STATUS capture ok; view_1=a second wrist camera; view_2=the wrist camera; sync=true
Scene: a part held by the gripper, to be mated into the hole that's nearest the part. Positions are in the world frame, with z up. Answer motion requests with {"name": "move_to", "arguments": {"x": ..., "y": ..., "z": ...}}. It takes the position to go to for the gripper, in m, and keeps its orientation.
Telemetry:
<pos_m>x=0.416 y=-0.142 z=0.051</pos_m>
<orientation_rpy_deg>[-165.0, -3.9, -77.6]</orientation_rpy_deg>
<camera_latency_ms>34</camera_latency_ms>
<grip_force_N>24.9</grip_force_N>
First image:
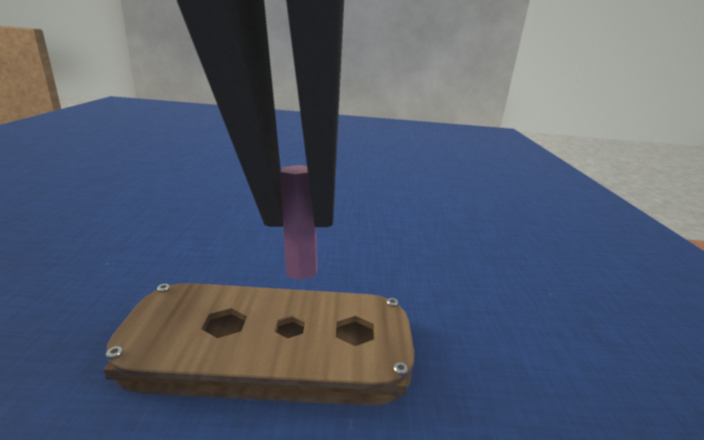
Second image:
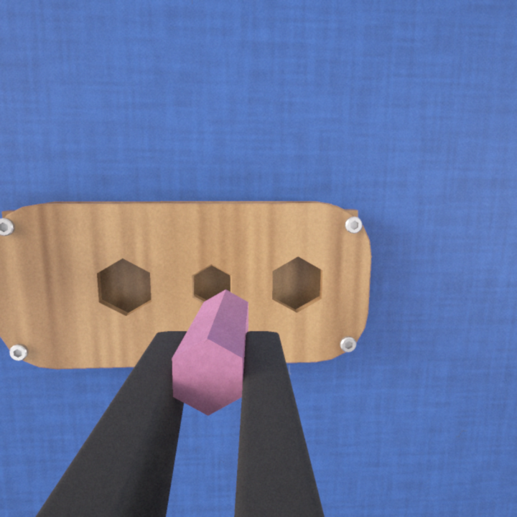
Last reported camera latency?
34 ms
